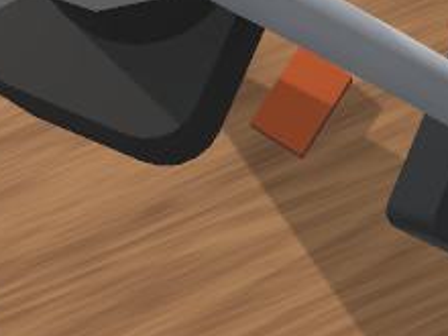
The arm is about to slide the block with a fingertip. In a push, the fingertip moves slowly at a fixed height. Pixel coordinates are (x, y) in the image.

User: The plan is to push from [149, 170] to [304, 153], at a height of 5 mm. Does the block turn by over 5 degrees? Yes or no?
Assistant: Yes
